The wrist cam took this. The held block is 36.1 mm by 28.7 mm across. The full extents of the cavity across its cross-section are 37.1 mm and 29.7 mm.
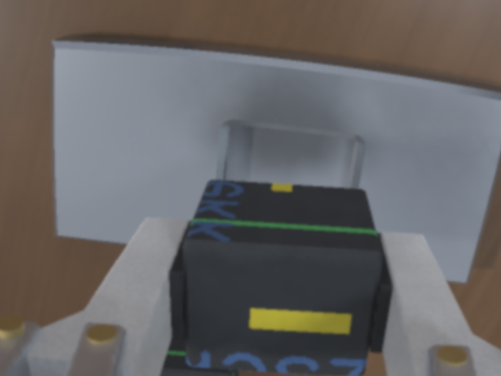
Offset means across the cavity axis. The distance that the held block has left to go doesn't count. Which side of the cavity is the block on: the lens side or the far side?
the far side
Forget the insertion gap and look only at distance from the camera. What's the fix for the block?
Move it toward the camera.
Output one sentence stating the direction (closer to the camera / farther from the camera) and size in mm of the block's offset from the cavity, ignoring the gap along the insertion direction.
The block is 1 mm farther from the camera.
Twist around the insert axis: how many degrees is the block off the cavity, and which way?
3°, counterclockwise
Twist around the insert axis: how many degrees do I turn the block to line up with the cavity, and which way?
3°, clockwise
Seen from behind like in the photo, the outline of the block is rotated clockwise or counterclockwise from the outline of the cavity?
counterclockwise
